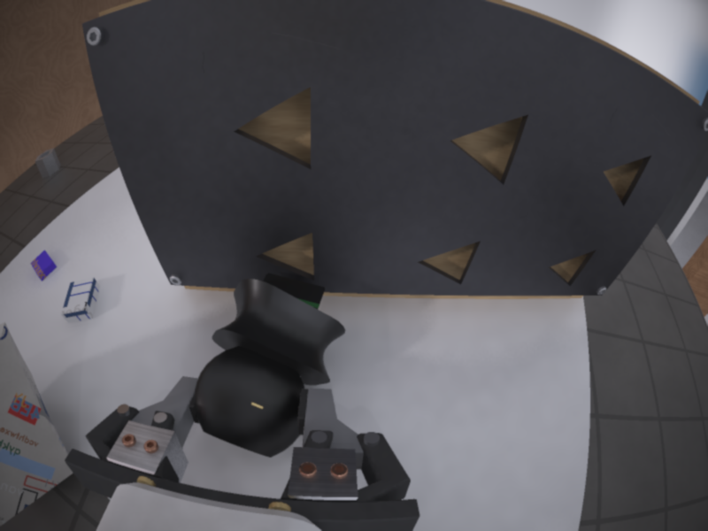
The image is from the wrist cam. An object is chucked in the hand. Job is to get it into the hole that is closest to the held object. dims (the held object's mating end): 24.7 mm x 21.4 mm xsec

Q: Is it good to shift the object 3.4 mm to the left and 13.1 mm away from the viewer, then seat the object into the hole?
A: Not yet. That move goes the wrong way. Tilt the object's rear end 13° to the right and 10° toward the viewer, pivoting on its tip. Roll it 29° anticlockwise, as seen from its rear end. Shift the object 3.4 mm to the left and 13.1 mm toward the viewer. Then slide it straight in.
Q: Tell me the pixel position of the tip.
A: [297, 288]
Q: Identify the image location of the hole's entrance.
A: [293, 257]
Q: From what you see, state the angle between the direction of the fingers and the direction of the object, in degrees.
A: 37°
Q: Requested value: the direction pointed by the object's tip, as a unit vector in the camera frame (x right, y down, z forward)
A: [0.25, -0.78, 0.57]
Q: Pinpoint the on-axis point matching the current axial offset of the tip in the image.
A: [292, 266]
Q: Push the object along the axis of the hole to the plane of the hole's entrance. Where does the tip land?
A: [298, 280]
